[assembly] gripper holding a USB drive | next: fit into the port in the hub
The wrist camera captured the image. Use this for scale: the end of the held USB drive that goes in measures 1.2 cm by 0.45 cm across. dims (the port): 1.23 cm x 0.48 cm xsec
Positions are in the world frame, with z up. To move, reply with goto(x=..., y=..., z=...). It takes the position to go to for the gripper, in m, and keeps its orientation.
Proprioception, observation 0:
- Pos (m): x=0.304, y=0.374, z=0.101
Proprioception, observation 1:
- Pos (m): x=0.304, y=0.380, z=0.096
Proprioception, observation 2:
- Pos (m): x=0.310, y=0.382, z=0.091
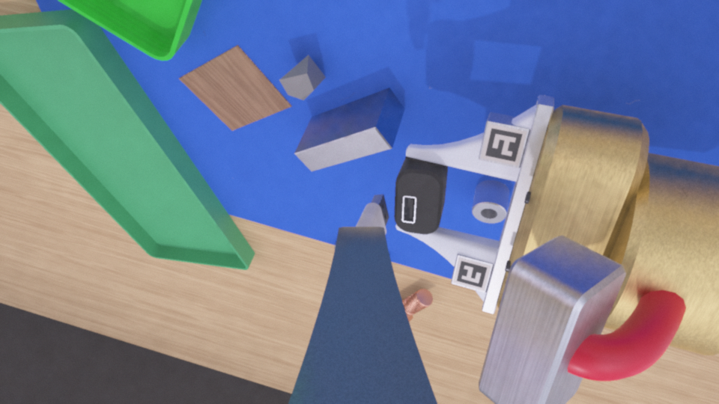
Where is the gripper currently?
x=0.310, y=0.382, z=0.091
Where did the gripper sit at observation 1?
x=0.304, y=0.380, z=0.096
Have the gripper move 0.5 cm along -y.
goto(x=0.310, y=0.377, z=0.091)
